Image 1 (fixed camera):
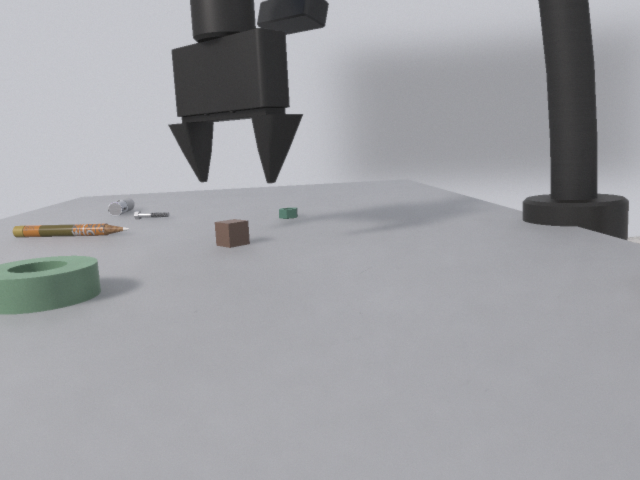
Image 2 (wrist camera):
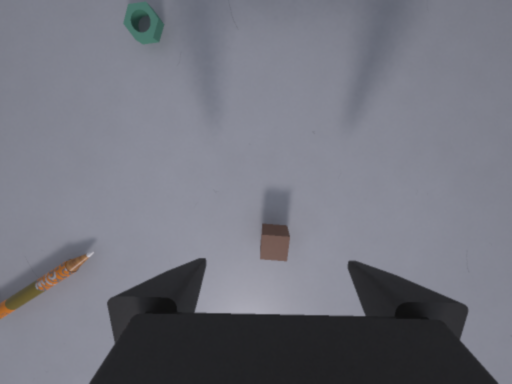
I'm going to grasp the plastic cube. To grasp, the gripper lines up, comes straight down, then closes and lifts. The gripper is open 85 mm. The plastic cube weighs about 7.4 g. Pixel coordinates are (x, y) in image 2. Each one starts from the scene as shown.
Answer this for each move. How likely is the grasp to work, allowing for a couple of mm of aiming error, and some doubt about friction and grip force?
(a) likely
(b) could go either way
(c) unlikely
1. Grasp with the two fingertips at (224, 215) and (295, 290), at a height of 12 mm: c
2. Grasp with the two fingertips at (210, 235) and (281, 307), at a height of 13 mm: c
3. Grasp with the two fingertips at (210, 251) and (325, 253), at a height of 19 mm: b
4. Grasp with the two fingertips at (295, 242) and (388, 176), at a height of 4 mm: c
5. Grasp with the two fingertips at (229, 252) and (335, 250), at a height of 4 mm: a
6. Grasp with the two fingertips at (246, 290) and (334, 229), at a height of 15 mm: c
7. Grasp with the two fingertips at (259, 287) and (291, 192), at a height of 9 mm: a
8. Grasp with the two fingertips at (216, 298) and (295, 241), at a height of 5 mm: c
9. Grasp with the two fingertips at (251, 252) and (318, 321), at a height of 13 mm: c
